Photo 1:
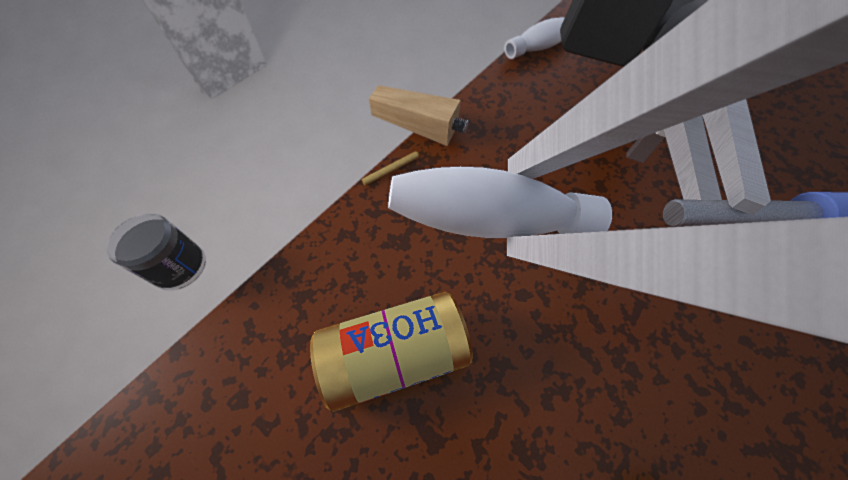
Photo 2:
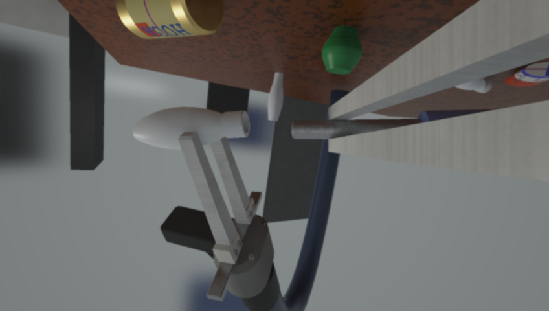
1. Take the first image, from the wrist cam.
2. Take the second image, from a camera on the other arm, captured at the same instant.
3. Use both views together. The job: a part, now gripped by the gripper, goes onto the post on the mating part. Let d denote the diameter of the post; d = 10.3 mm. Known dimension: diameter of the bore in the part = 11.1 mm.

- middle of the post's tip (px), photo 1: [673, 213]
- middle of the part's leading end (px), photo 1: [597, 218]
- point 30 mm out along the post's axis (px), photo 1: [599, 213]
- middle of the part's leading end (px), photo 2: [245, 123]
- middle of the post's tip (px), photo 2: [293, 129]
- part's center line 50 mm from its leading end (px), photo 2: [171, 128]
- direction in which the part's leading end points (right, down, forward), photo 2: [0.98, -0.03, -0.20]
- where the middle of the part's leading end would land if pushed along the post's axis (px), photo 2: [293, 123]
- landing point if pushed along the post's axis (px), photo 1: [666, 218]
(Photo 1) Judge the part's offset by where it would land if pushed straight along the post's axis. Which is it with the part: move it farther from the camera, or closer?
Move it closer to the camera, 3 mm.
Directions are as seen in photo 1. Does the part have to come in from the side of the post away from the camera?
Yes
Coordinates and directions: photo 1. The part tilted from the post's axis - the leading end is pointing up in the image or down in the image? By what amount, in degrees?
down, 6.3°
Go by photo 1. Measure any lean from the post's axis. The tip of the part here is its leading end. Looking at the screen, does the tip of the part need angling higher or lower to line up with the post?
Higher
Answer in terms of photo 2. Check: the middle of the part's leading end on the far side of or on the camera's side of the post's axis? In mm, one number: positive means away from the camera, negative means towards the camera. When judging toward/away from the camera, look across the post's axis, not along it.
0
